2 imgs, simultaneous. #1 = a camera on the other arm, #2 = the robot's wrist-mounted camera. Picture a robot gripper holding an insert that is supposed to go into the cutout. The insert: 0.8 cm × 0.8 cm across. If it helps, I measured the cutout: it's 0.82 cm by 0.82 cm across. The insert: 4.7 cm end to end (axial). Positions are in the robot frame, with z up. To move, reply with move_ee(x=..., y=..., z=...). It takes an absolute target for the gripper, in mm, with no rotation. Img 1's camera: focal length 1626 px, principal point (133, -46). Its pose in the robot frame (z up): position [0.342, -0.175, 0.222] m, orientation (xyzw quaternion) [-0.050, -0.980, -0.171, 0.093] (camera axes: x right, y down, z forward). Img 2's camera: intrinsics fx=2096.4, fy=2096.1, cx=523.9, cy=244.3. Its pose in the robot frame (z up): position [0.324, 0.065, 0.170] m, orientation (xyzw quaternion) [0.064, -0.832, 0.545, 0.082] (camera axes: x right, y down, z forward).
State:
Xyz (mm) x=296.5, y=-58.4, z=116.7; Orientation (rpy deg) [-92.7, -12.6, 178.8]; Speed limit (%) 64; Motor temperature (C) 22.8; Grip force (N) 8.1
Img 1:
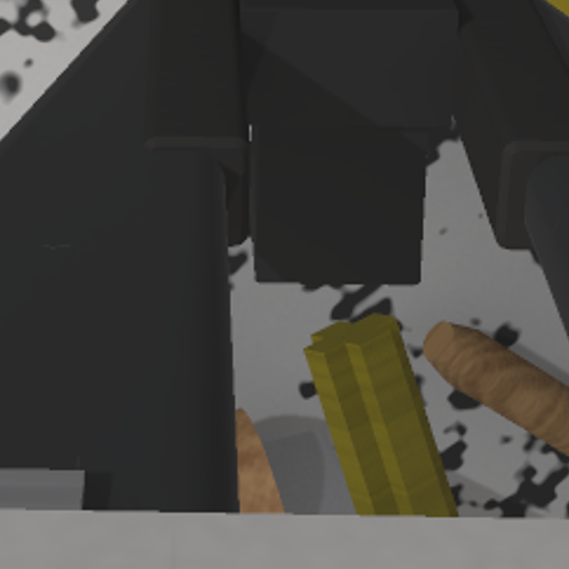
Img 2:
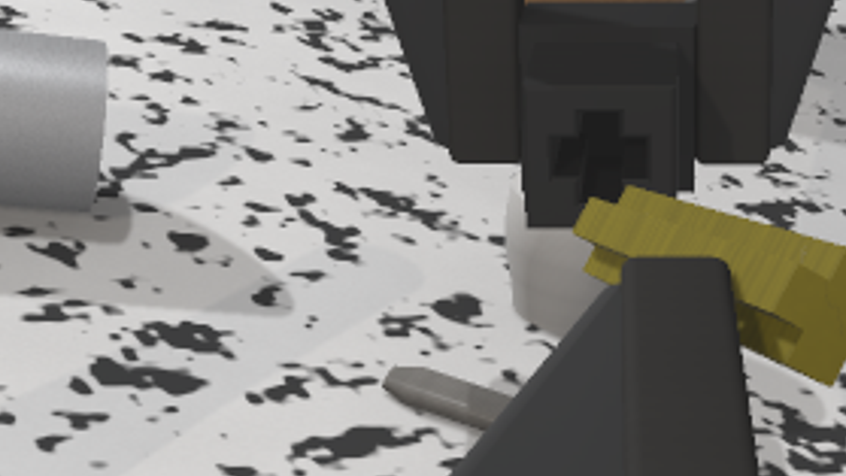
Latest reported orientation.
[-92.7, -12.6, 178.8]
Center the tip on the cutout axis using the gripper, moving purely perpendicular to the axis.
move_ee(x=299.5, y=-58.7, z=119.5)
